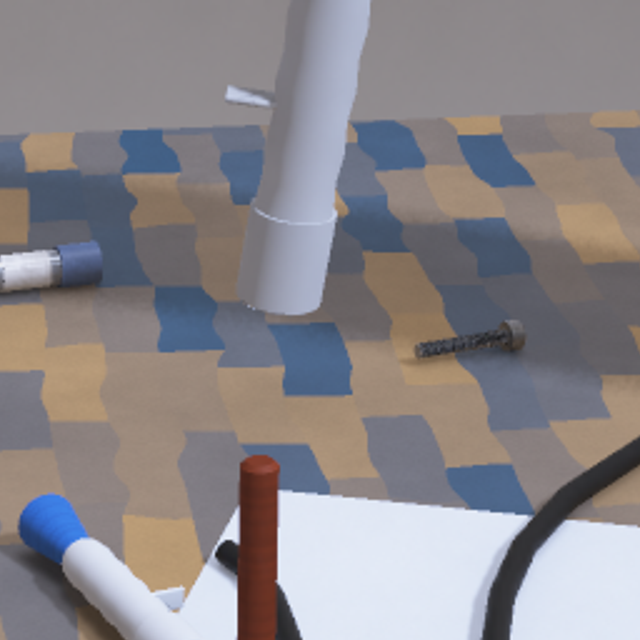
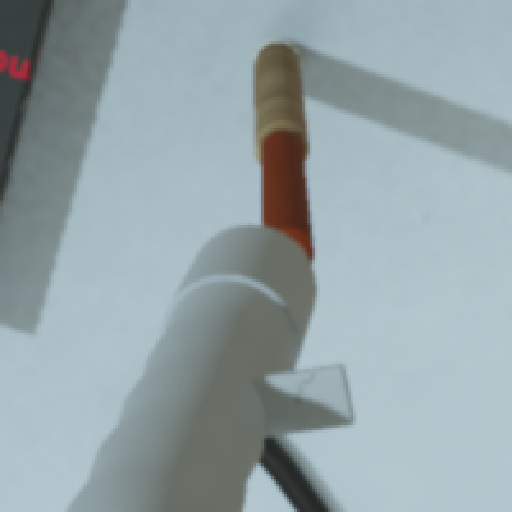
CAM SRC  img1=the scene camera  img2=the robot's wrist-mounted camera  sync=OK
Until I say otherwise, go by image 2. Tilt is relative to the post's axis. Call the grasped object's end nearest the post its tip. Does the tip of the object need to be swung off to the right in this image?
No.

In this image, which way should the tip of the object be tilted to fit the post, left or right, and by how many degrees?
Left, 9 degrees

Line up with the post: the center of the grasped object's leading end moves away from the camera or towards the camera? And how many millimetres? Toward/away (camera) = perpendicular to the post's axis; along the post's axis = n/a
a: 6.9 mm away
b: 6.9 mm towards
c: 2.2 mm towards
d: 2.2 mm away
a

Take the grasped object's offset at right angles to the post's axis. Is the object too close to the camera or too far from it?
Too close

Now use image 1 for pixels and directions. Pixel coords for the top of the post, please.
x=259, y=460

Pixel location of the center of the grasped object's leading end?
x=277, y=298

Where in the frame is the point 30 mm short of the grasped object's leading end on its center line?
x=315, y=90

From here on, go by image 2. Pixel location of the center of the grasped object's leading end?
x=253, y=287

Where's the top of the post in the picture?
x=288, y=256

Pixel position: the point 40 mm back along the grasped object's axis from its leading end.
x=166, y=492

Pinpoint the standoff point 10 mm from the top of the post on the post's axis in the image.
x=290, y=289

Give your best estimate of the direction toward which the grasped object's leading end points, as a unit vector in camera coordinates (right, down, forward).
[0.15, -0.53, 0.83]

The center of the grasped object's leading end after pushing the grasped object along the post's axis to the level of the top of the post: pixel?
x=253, y=195

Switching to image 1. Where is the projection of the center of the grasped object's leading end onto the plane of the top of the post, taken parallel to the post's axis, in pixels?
x=273, y=481

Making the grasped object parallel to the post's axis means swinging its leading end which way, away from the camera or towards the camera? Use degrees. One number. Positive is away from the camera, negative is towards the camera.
-2

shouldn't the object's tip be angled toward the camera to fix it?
yes
